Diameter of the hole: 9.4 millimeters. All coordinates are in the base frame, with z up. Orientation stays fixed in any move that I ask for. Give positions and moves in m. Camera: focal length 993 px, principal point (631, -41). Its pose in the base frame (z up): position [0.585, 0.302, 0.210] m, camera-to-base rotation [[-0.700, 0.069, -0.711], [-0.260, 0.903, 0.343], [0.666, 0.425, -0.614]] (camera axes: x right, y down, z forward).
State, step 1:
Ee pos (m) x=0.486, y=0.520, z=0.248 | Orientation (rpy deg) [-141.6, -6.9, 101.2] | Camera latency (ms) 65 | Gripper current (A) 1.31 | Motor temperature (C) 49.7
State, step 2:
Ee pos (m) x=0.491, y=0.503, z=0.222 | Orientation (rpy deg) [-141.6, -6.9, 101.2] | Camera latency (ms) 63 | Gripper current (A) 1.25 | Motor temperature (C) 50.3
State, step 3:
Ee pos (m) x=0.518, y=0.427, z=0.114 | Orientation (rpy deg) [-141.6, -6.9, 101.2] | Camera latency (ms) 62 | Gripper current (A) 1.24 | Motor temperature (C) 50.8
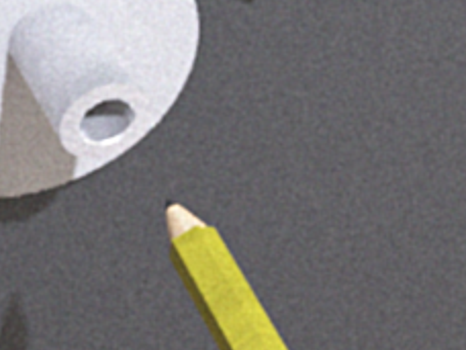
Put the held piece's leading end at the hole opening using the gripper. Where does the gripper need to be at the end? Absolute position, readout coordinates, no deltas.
x=0.520, y=0.426, z=0.089
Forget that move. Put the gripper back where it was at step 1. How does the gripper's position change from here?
x=-0.032, y=0.093, z=0.134
